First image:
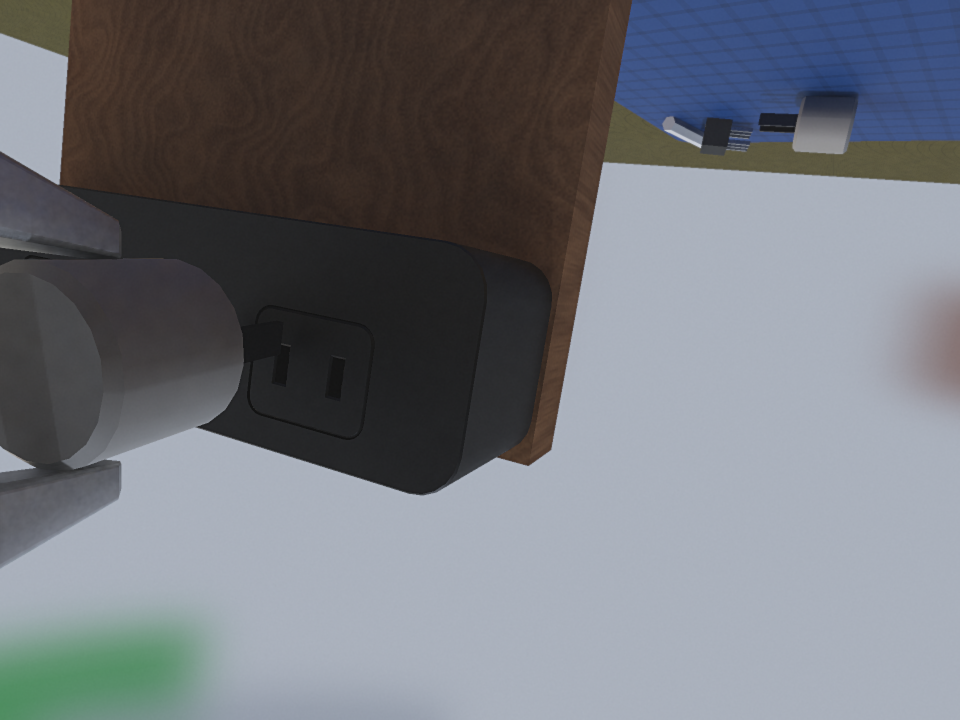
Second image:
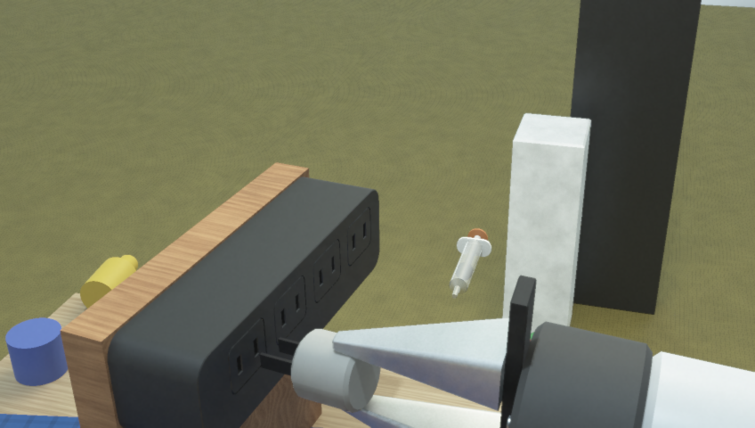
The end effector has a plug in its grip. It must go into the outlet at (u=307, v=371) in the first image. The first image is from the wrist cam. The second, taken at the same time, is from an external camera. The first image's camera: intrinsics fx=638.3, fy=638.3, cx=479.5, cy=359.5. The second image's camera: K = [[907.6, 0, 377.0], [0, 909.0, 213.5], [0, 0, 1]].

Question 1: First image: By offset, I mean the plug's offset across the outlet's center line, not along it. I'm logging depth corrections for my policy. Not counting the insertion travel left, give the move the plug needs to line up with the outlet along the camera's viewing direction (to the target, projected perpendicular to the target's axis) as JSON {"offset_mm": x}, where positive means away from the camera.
{"offset_mm": -10.4}

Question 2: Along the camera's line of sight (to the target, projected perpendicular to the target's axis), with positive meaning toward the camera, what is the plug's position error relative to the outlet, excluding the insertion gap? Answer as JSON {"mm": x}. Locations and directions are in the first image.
{"mm": -10.4}

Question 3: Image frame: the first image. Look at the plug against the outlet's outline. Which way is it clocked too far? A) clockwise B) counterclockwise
A

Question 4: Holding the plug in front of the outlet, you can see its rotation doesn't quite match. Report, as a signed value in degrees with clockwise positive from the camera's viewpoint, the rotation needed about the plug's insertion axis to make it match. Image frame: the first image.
-2 degrees

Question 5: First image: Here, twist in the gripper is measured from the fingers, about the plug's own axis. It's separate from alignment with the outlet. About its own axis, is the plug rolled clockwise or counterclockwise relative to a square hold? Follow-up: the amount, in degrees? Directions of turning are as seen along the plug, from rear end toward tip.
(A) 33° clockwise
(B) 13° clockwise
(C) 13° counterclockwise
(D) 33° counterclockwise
B

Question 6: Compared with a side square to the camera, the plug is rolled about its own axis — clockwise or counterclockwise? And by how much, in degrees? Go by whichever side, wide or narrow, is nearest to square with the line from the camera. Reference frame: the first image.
20° clockwise

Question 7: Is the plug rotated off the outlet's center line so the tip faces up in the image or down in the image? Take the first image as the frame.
Up

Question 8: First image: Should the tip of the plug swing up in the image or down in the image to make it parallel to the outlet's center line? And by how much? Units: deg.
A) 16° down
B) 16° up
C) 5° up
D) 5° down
D

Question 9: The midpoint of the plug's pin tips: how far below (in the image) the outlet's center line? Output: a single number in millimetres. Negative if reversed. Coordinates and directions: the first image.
-8.7

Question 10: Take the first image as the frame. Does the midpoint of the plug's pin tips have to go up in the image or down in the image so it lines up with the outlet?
Down

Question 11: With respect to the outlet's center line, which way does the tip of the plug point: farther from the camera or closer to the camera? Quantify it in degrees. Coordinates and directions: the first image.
4° farther
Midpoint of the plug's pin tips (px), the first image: [251, 330]
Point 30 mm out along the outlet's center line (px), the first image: [180, 387]
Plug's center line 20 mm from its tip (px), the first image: [174, 344]
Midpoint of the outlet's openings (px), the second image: [248, 355]
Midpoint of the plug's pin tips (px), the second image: [270, 352]
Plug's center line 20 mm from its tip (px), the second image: [310, 363]
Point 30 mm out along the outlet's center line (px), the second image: [315, 373]
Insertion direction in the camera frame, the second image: [-0.92, -0.17, 0.36]
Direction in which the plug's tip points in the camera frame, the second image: [-0.87, -0.15, 0.47]
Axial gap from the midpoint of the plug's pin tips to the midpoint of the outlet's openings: 2.5 mm
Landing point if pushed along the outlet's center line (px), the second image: [264, 350]
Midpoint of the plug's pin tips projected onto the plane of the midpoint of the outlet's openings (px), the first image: [260, 330]

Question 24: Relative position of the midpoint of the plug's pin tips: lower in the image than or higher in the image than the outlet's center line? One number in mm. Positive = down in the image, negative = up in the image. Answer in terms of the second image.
-3.6

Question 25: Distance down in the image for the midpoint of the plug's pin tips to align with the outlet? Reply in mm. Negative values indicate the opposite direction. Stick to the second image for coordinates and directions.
3.6
